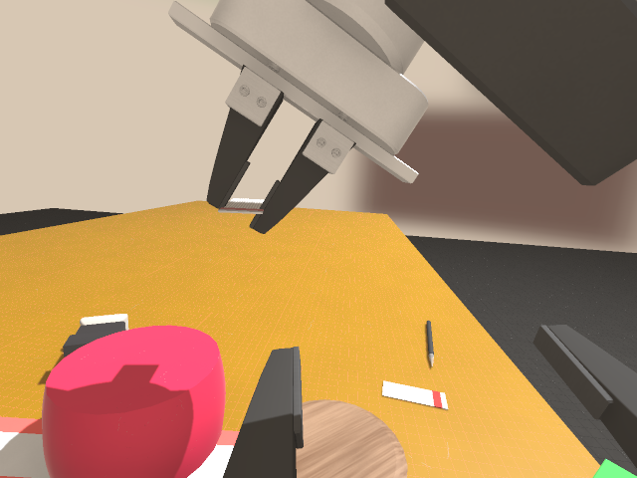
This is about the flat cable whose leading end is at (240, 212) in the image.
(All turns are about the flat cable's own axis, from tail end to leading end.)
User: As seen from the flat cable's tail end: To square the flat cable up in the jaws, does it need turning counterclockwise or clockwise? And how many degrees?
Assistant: Counterclockwise, 29°
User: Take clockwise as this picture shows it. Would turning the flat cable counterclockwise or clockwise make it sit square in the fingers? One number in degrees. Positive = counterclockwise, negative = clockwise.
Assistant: -29
